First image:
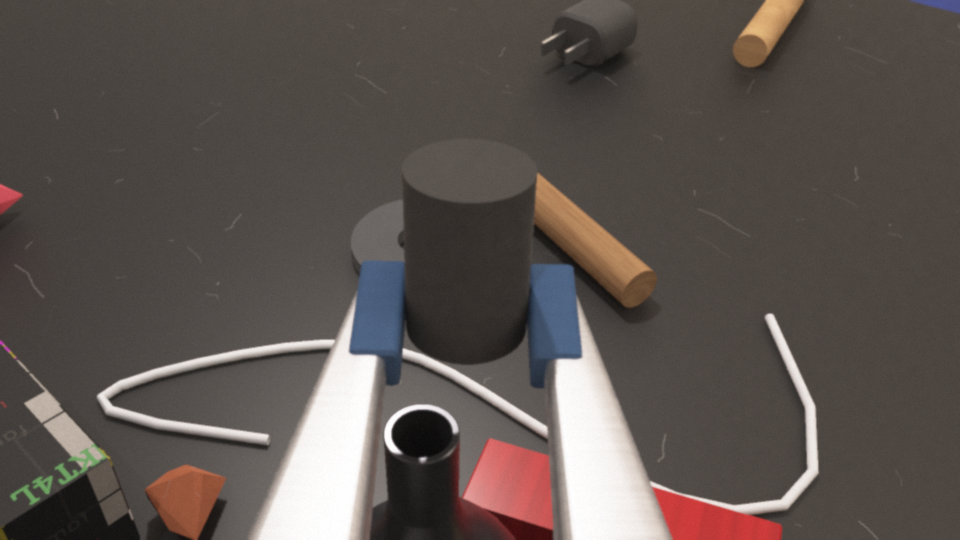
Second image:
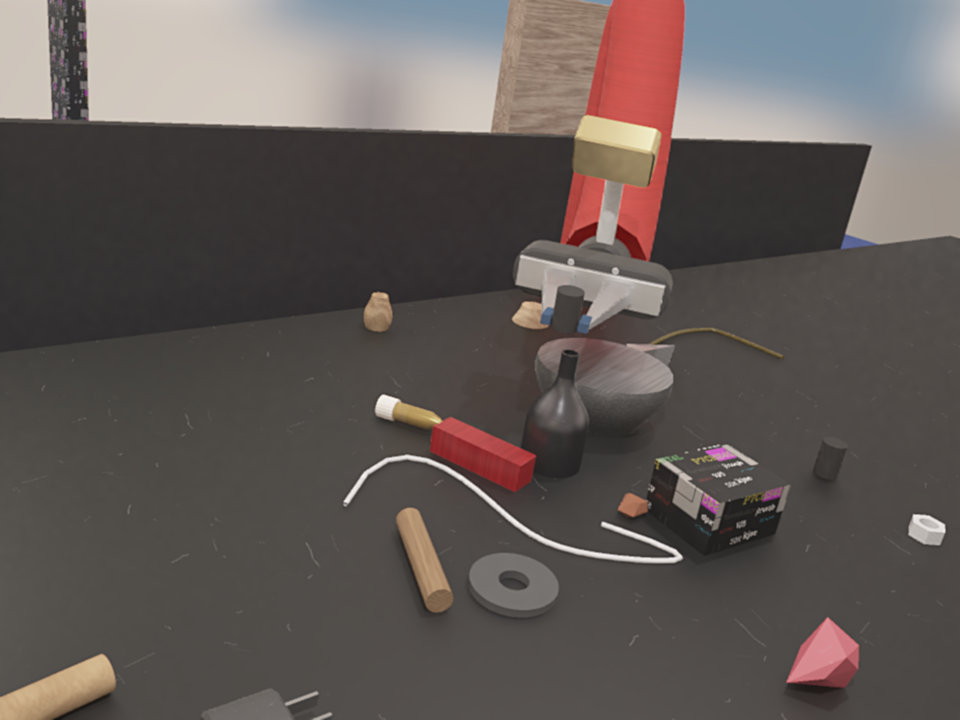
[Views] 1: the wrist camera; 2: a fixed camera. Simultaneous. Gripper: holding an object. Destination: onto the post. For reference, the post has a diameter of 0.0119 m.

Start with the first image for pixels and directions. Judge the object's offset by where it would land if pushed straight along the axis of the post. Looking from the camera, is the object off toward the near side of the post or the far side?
Far side
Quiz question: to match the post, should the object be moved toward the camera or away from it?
Toward it
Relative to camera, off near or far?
Far
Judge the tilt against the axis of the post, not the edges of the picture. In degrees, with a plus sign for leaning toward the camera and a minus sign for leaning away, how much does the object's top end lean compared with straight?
-5°
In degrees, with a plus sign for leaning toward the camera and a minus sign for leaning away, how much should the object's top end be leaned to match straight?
+5°
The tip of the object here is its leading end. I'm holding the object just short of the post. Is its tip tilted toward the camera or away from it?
Toward the camera.
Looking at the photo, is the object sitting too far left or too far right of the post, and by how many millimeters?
Too far right, 6.7 mm
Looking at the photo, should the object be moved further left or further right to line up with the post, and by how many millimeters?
Further left, 6.7 mm
